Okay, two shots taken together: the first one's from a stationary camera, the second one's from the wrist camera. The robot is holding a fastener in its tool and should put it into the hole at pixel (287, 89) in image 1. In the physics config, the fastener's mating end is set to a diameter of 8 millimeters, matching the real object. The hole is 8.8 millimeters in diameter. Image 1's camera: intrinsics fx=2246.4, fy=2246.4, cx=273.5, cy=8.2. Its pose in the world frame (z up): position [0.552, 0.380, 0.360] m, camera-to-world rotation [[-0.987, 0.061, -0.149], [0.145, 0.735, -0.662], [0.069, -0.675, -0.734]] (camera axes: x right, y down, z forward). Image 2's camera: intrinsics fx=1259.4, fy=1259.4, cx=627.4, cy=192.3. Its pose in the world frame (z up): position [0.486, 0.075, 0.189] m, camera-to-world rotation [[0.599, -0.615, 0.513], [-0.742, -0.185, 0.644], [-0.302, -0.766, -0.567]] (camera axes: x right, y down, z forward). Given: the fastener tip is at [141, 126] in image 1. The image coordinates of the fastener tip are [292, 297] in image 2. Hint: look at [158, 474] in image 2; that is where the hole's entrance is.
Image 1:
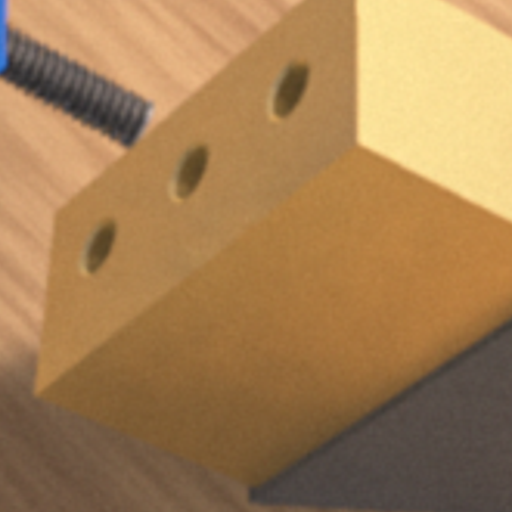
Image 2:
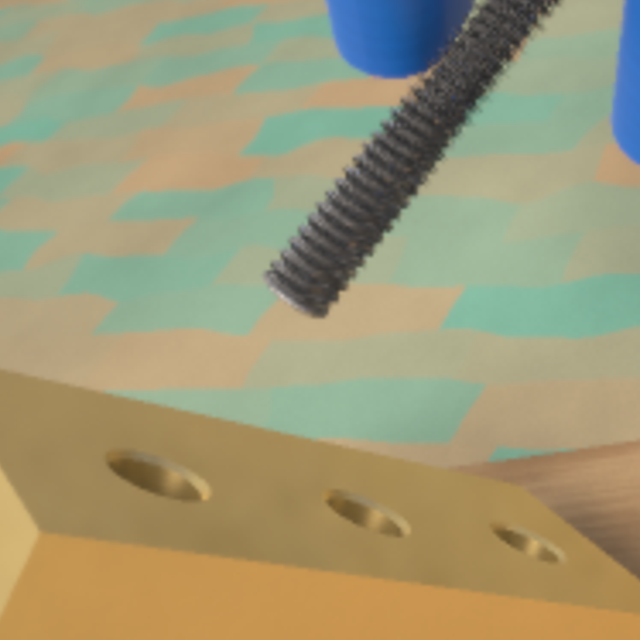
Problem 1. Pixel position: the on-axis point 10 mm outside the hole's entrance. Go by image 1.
[231, 60]

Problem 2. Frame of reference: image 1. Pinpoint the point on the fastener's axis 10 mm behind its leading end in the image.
[79, 93]

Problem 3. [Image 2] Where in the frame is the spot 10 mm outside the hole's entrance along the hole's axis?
[205, 375]

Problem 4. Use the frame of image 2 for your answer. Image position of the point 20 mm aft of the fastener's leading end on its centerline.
[411, 143]

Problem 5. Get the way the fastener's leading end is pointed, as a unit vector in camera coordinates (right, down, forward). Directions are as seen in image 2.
[-0.61, 0.79, 0.02]

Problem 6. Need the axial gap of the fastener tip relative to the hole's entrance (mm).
17.5

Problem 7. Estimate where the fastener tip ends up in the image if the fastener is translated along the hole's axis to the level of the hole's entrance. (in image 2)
[218, 451]

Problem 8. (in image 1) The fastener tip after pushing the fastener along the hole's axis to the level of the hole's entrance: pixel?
[241, 175]

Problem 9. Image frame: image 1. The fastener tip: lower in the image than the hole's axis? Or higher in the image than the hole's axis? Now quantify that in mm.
14.0 mm lower

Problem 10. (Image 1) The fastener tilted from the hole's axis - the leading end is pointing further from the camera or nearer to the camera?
nearer

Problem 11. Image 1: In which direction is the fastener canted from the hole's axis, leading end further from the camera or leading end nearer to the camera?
nearer

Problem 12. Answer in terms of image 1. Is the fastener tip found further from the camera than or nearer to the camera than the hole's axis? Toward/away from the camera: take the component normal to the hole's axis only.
further

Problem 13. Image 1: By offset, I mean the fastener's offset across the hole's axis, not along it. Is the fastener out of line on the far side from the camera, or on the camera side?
On the far side from the camera, 0.8 mm.
